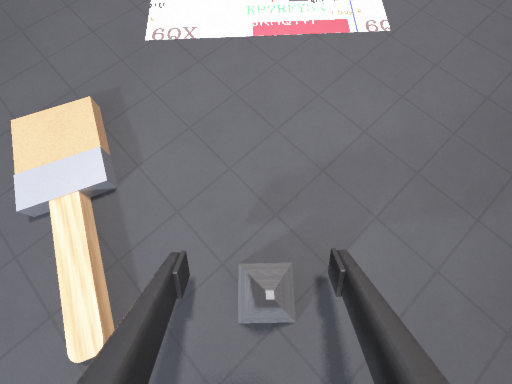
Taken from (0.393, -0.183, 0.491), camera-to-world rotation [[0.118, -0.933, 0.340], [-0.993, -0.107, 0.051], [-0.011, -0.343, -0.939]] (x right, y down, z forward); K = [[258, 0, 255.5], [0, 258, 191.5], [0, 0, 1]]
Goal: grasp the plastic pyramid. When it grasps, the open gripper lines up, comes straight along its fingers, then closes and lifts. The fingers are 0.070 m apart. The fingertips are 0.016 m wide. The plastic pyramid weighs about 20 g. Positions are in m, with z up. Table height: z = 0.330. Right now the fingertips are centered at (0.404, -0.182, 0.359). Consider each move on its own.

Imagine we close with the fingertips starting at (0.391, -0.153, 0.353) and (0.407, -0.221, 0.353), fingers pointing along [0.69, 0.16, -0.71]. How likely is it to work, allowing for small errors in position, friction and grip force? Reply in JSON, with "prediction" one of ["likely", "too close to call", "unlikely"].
{"prediction": "likely"}

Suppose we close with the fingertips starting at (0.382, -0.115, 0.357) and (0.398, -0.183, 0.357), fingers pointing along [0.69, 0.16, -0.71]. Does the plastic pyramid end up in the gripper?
No.

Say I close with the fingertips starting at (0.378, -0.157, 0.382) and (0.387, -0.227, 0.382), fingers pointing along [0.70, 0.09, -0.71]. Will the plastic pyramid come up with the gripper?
No.

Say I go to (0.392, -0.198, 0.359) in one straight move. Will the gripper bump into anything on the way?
No.

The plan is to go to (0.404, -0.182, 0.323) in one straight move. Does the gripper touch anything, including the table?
Yes

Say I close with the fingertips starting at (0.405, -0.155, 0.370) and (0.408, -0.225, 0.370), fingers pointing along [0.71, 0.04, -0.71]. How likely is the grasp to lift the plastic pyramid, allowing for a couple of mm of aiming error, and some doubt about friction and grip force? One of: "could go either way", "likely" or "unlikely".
could go either way

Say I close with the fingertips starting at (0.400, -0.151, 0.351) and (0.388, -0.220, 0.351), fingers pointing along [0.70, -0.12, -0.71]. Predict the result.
It's held firmly, and lifts cleanly.
